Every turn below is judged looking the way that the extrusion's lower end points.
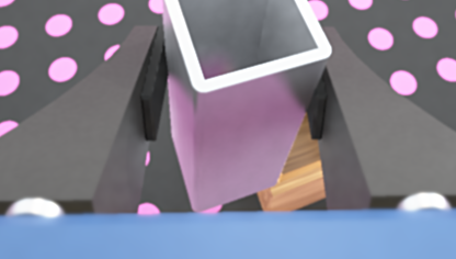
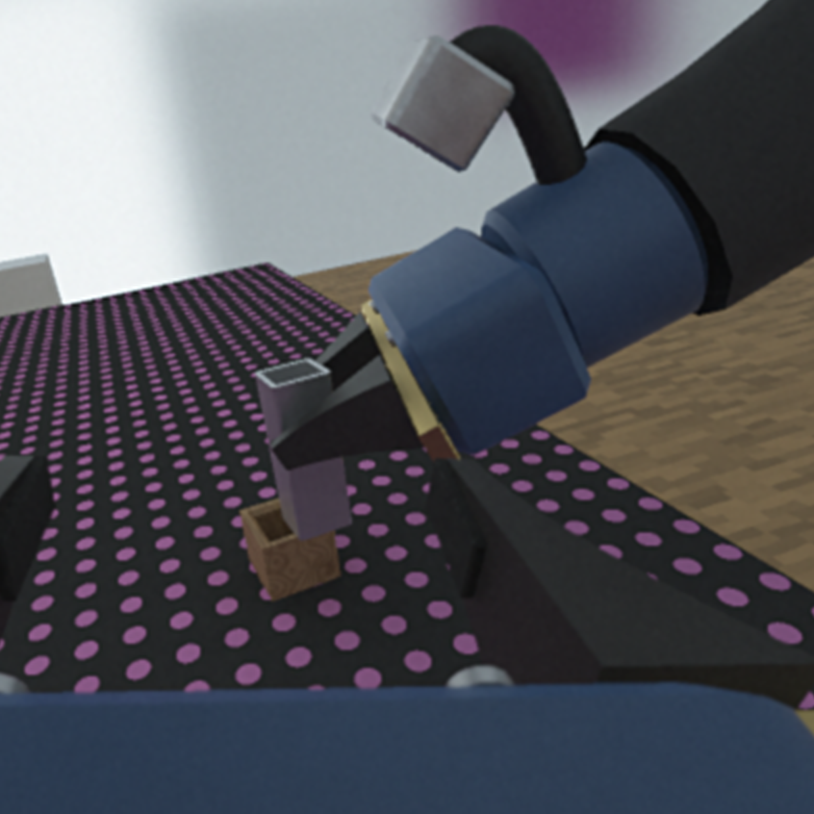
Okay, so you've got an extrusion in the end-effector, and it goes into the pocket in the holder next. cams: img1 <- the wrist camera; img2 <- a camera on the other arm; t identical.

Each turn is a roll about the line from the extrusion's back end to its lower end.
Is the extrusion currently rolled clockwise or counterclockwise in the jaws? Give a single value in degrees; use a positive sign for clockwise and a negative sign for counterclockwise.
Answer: -19.3
